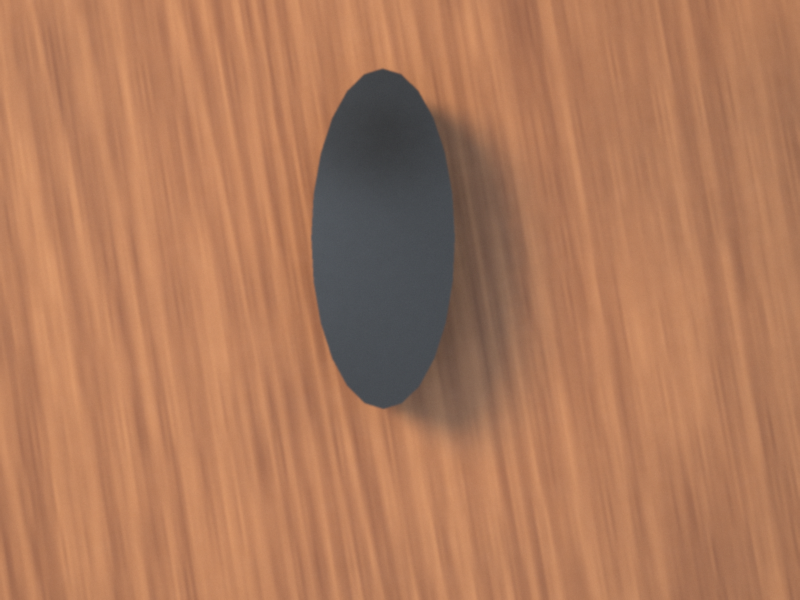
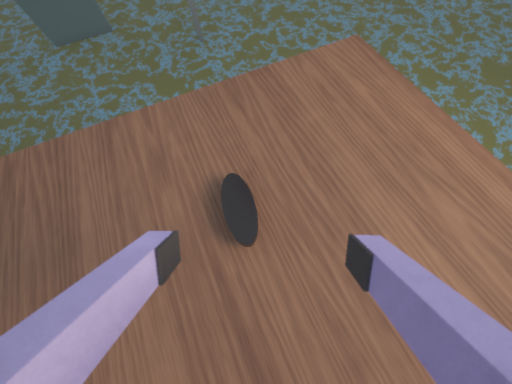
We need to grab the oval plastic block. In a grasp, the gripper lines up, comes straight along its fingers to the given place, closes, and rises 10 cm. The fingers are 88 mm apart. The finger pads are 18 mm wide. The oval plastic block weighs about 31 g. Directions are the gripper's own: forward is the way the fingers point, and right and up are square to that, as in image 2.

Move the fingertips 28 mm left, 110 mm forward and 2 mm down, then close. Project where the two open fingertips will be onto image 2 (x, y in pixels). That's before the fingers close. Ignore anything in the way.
(196, 198) and (277, 199)

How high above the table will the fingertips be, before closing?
16 mm

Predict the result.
It's held firmly, and lifts cleanly.

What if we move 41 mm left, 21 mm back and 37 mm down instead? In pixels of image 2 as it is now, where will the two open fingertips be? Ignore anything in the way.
(84, 334) and (266, 341)

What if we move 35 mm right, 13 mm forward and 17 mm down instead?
(246, 261) and (393, 265)

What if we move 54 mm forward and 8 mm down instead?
(208, 222) and (317, 224)

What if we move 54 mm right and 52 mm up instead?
(283, 146) and (477, 147)
